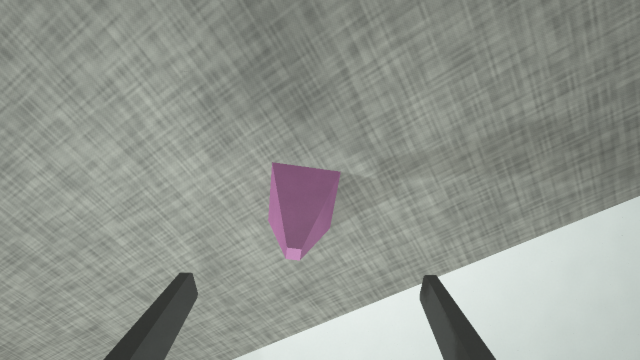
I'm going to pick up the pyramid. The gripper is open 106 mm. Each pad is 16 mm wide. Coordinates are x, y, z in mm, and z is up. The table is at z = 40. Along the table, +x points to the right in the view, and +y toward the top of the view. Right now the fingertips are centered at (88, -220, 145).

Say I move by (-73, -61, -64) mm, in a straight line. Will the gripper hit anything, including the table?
No

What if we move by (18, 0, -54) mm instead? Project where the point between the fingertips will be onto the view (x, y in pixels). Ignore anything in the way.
(339, 221)

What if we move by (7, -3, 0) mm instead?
(322, 289)
